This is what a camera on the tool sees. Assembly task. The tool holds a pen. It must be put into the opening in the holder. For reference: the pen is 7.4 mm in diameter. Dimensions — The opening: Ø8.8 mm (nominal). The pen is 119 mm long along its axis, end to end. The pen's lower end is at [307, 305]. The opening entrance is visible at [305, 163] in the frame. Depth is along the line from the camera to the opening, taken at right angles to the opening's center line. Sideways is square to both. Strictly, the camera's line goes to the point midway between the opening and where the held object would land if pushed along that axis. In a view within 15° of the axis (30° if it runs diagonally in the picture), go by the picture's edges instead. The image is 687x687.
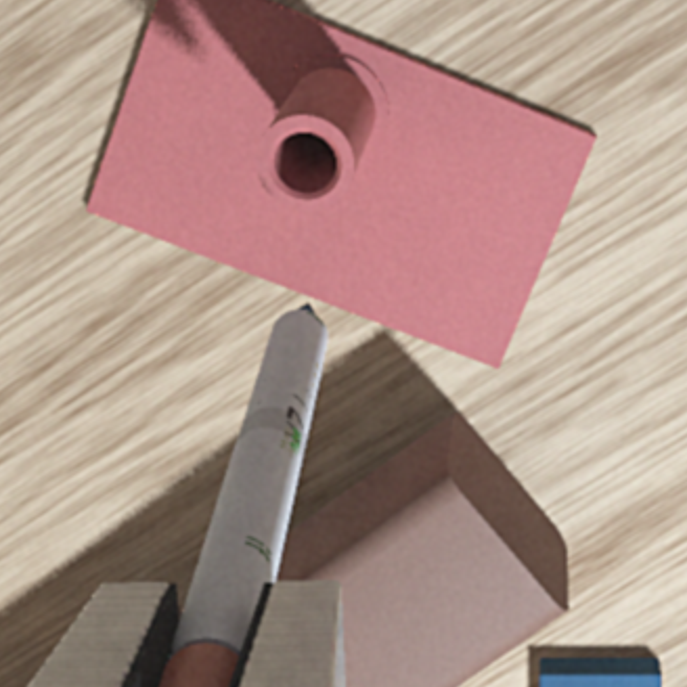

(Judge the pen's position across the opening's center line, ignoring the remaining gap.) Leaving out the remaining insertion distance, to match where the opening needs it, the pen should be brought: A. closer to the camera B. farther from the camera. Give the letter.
A
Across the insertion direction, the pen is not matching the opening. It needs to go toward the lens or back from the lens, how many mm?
Toward the lens, 16 mm.
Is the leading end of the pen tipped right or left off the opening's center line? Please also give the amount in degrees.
left, 2 degrees
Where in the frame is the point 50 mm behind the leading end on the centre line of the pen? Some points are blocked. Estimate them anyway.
[273, 435]
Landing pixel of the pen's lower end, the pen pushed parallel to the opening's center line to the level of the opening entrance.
[314, 289]
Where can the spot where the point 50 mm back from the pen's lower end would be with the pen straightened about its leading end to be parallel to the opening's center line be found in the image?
[257, 434]
